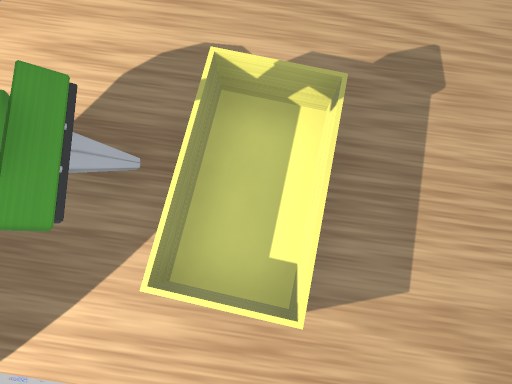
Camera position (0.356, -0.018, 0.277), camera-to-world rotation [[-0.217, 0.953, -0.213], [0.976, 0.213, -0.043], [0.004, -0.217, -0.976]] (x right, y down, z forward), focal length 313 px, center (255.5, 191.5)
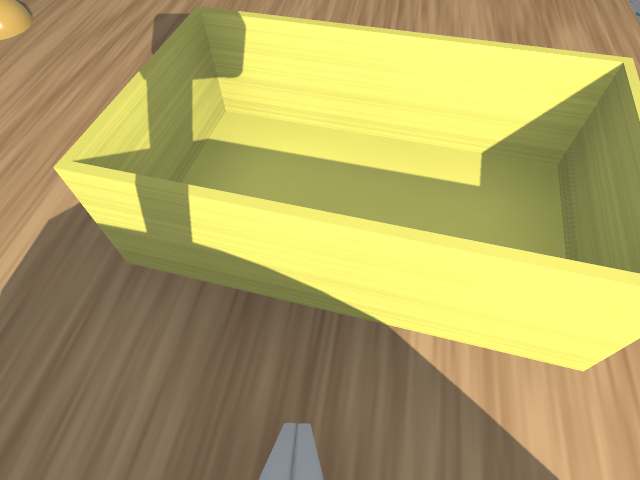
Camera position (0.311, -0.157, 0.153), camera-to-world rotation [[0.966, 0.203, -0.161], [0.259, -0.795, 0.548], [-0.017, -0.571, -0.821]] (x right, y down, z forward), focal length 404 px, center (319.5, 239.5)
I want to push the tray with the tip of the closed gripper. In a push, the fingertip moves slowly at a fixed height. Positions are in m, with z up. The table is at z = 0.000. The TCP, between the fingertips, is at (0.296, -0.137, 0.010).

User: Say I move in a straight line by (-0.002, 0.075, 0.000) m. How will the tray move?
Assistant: It slides along with almost no turn.

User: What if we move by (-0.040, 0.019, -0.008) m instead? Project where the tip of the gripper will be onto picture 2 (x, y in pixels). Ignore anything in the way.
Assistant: (212, 354)

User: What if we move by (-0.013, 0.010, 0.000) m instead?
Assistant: (270, 392)

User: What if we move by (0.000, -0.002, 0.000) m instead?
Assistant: (297, 441)

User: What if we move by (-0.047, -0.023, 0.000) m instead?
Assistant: (132, 469)

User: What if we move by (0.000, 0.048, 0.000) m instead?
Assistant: (333, 303)
